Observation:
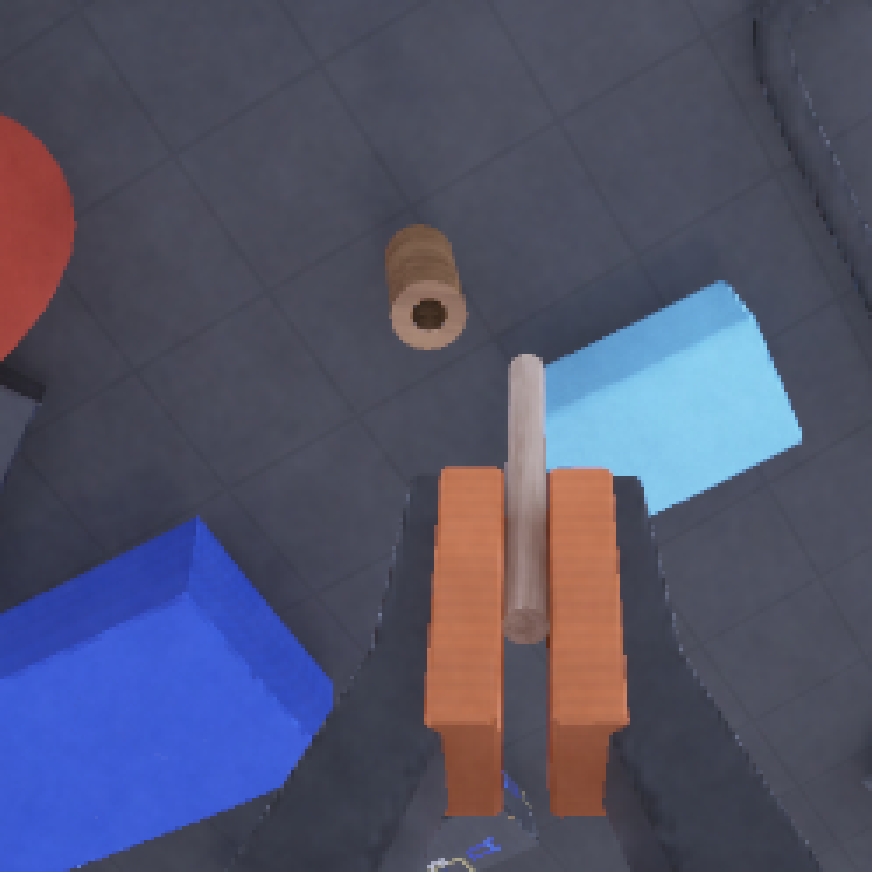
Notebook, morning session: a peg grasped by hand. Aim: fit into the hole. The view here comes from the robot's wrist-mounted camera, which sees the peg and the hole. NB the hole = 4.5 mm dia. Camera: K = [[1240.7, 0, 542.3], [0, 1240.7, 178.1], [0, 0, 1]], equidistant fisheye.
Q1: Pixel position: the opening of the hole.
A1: [429, 315]
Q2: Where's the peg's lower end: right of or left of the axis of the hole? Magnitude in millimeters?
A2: 10 mm right
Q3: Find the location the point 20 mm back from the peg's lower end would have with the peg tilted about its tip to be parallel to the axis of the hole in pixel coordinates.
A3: [554, 453]
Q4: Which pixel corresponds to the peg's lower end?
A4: [526, 369]
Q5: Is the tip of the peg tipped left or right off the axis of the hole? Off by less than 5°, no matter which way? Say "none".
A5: Right
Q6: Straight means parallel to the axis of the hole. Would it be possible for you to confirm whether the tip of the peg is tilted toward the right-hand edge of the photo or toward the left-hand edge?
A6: It is tilted toward the right-hand edge.
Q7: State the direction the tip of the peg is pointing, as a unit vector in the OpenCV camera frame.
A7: [-0.01, -0.31, 0.95]
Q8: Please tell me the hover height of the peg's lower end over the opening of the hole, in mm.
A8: 19
